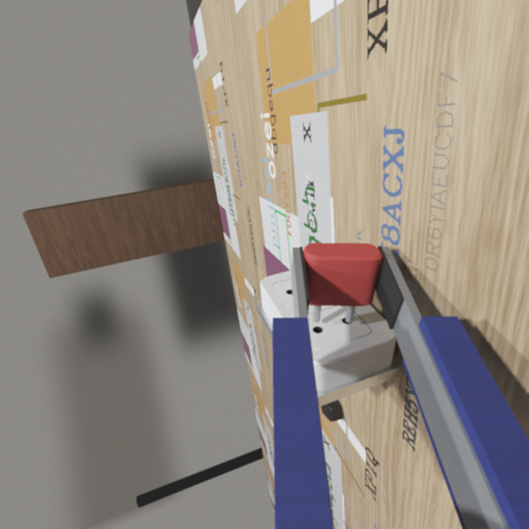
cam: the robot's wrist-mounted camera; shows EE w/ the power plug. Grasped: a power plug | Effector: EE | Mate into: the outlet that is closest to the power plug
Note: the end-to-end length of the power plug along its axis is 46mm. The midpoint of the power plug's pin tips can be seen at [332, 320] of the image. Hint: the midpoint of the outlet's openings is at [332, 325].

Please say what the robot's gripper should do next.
Tilt the power plug's rear end 3.8° to the left and 2.1° toward the viewer, pivoting on its tip. Twist it 20.1° anticlockwise, as seen from its rear end. Then slide it straight in.

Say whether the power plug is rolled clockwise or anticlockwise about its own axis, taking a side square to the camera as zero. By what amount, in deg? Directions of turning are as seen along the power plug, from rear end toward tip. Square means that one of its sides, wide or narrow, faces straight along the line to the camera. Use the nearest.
anticlockwise, 14.3°
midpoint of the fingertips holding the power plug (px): [337, 261]
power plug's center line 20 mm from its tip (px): [336, 292]
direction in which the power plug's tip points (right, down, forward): [0.00, 0.86, 0.51]
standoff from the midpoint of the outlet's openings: 3.6 mm
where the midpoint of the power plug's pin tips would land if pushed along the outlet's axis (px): [332, 325]
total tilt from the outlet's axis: 4.4°
